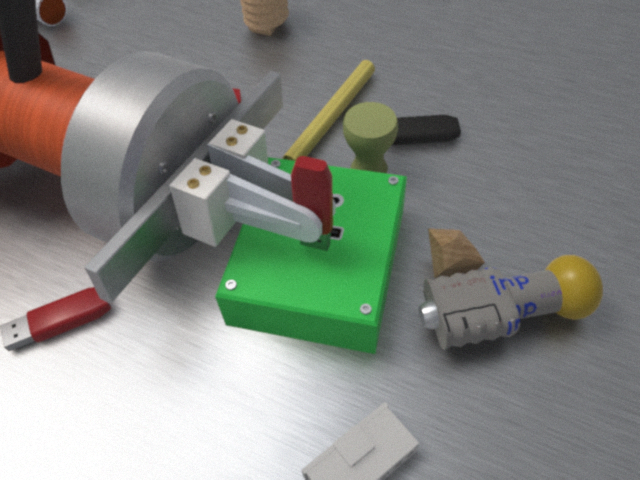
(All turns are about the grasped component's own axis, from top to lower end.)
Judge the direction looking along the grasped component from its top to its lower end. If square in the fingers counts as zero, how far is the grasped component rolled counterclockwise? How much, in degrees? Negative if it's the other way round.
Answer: 8.6
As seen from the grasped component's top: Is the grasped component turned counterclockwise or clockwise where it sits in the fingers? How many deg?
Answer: Counterclockwise, 8.6°
